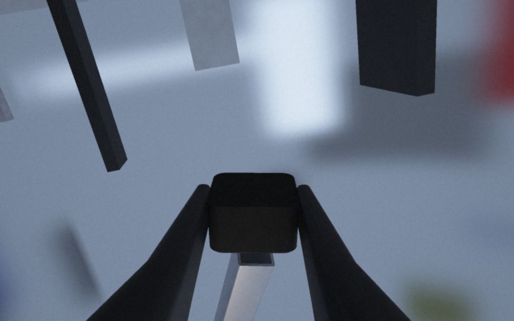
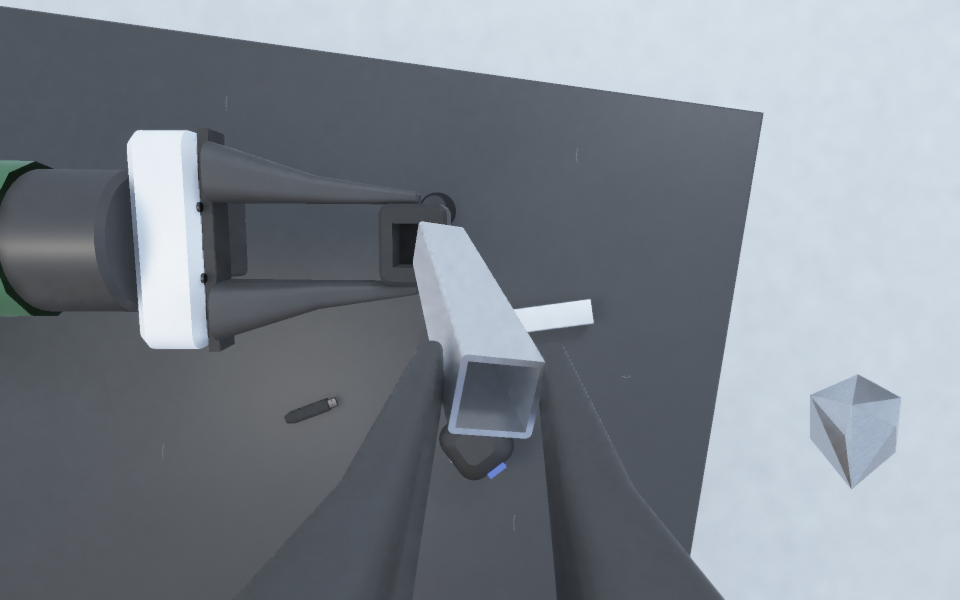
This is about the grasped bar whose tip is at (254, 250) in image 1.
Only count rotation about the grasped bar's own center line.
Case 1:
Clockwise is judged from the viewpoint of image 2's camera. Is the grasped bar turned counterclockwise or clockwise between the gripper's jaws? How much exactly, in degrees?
11° clockwise

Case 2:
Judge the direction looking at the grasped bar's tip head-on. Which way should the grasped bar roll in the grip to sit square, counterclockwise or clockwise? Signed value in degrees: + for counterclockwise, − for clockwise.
-11
